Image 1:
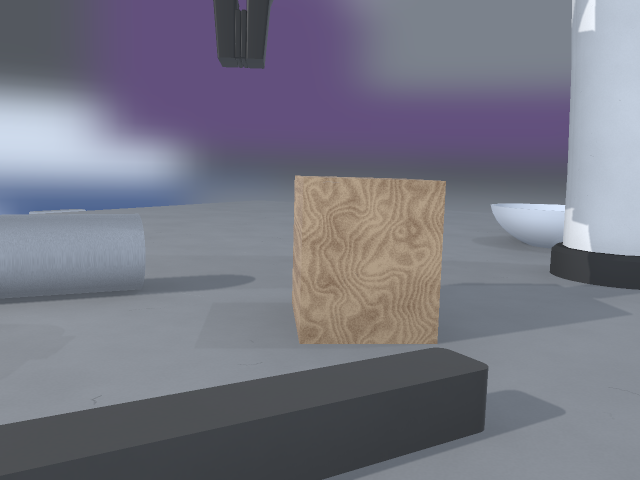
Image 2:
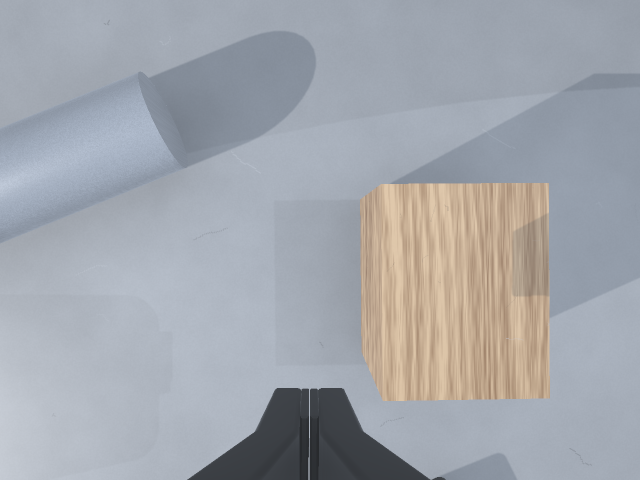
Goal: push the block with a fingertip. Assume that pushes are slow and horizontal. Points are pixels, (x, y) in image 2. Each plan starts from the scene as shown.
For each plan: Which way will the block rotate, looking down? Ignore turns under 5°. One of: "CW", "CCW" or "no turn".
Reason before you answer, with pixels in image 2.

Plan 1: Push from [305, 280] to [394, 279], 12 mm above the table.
Center of mass: [438, 281]
Looking along the push, its line passes 1 mm right of the center of mass.
That leaves almost no lever to turn it.
Answer: no turn

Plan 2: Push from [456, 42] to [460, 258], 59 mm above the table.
Center of mass: [438, 281]
The line of the push goes through the center of mass.
That leaves almost no lever to turn it.
Answer: no turn

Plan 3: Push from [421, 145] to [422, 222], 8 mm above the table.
Center of mass: [438, 281]
Looking along the push, its line passes 1 mm right of the center of mass.
That leaves almost no lever to turn it.
Answer: no turn

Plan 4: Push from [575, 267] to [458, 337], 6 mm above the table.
Center of mass: [438, 281]
Looking along the push, its line passes 32 mm left of the center of mass.
Pushing on the left turns it clockwise.
Answer: CW

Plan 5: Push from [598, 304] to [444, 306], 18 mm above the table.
Center of mass: [438, 281]
Looking along the push, its line passes 12 mm left of the center of mass.
Pushing on the left turns it clockwise.
Answer: CW
